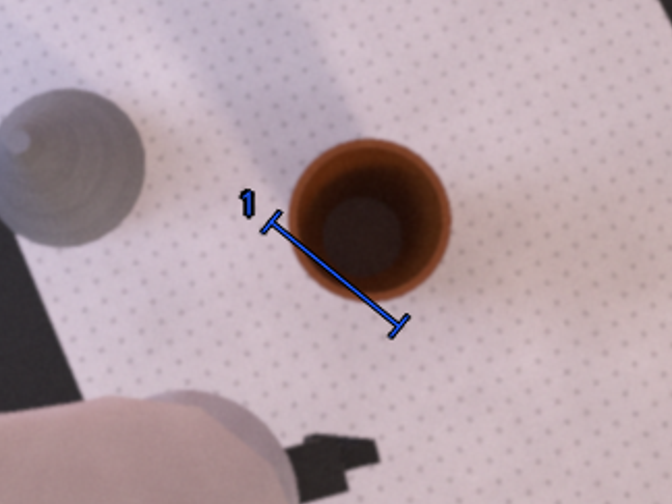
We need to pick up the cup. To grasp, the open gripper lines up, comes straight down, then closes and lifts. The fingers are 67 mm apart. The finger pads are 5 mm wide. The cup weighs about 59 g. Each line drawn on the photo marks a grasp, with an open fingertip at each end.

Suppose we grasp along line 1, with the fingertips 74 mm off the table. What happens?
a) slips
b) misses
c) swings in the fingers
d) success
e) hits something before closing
a
